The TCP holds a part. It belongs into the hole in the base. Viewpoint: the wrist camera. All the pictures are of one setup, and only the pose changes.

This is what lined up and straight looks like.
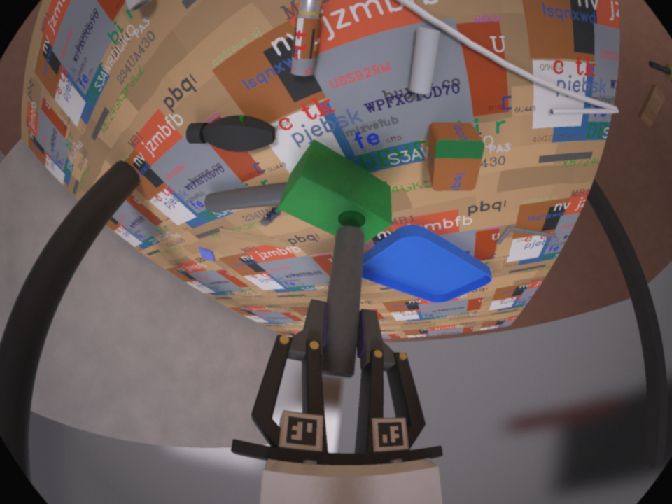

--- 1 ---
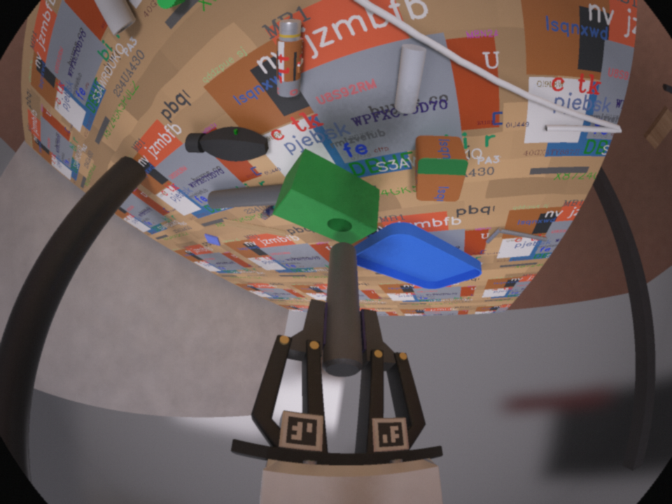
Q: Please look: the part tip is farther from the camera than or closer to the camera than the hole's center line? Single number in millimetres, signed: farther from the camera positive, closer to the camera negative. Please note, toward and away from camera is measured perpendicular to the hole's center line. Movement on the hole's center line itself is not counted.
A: +0.9
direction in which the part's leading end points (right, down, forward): [0.01, -0.59, 0.80]

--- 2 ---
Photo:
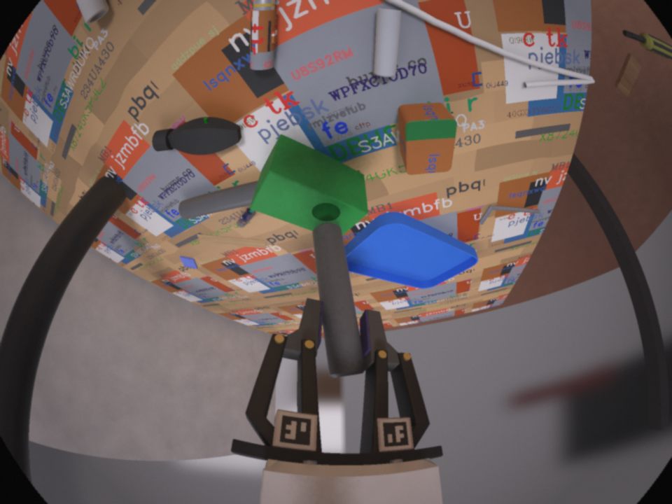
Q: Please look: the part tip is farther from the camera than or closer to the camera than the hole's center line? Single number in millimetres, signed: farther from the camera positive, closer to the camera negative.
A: +3.2
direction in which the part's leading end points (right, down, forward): [-0.15, -0.86, 0.50]

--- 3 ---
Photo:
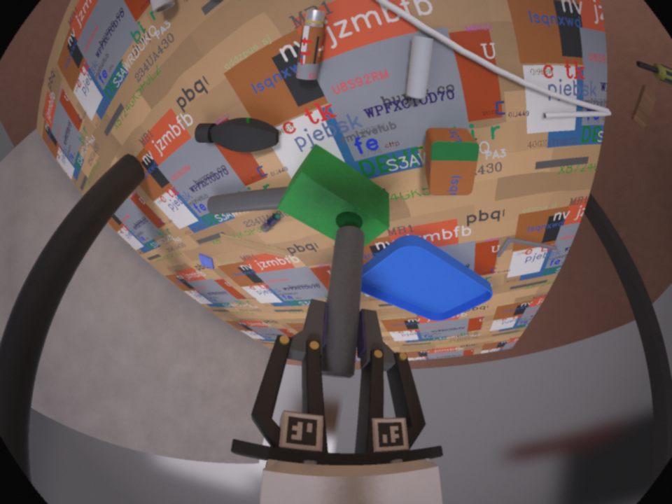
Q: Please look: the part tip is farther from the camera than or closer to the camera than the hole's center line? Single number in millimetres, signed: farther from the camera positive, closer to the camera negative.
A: -1.0
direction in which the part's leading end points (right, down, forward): [0.10, -0.83, 0.55]

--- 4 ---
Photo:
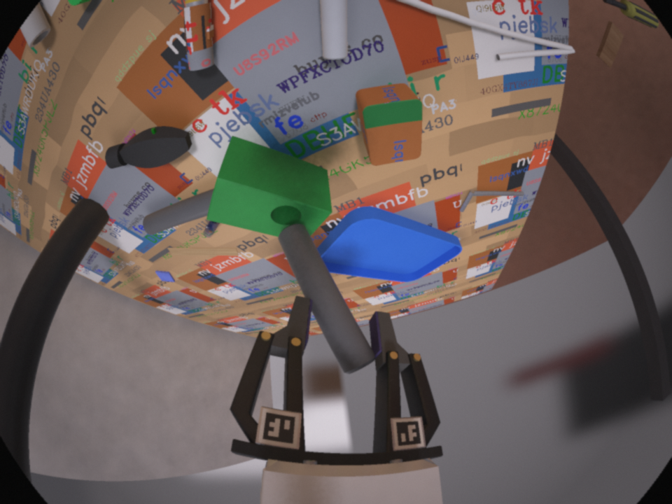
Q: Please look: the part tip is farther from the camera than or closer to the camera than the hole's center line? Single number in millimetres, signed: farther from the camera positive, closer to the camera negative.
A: +9.2
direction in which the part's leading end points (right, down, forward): [-0.47, -0.80, 0.37]

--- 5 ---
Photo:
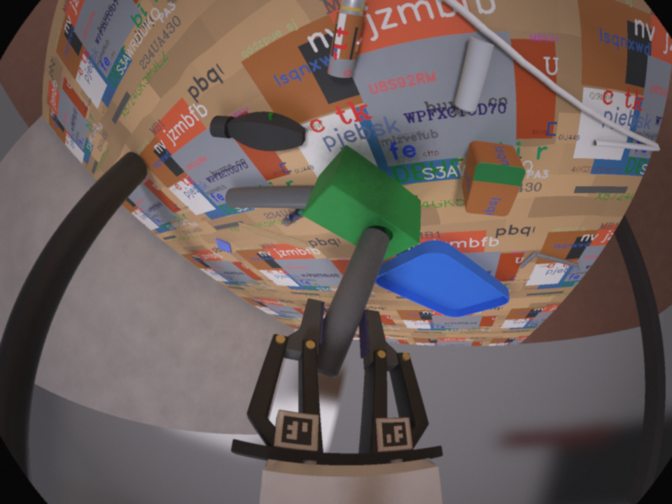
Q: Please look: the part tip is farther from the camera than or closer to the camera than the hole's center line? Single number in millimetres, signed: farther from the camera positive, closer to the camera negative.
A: -1.8
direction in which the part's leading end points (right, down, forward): [0.38, -0.80, 0.46]

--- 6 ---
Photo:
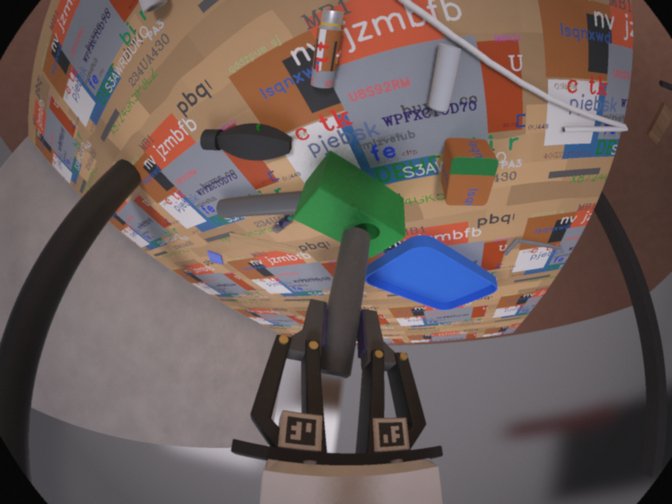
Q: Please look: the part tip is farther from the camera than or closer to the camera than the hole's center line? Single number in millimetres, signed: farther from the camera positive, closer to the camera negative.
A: -6.2
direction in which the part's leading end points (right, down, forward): [0.16, -0.81, 0.56]

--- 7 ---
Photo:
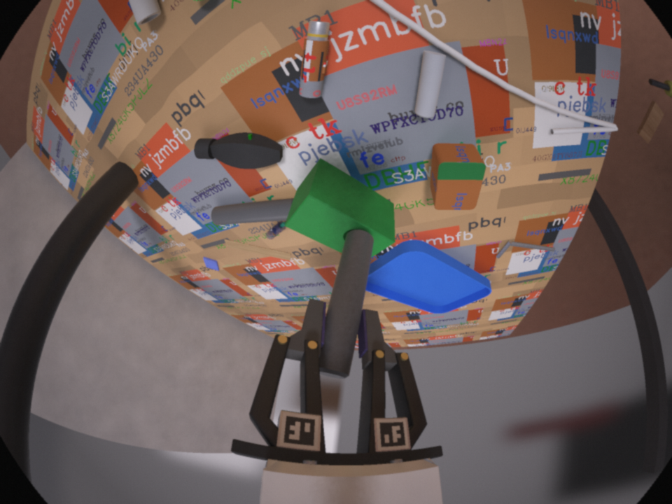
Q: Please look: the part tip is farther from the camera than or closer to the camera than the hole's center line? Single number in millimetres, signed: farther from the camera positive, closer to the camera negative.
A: -9.5
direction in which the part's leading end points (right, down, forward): [0.20, -0.78, 0.59]
